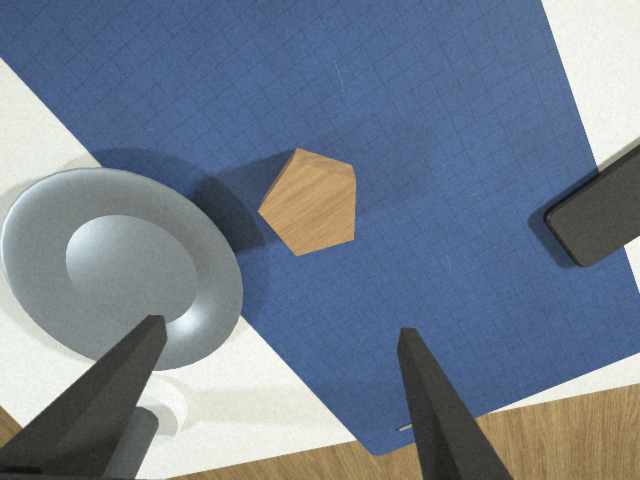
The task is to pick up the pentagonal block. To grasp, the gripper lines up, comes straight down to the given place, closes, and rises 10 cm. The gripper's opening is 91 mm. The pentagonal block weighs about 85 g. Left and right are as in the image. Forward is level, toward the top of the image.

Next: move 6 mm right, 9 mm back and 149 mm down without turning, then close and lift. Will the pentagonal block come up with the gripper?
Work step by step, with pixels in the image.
Open fingertips: [251, 211] and [368, 218]
Their height above the table: 18 mm
Way in: clear.
The fingers overlap it by 23 mm from their tips.
Width at the pads: 62 mm
Once gripped, the pads press on it about 20° from head-on.
Weight: about 85 g
Center of mass: [312, 201], 12 mm horizontally from the middle of where it's gripped
The pads can hold that.
Answer: Yes
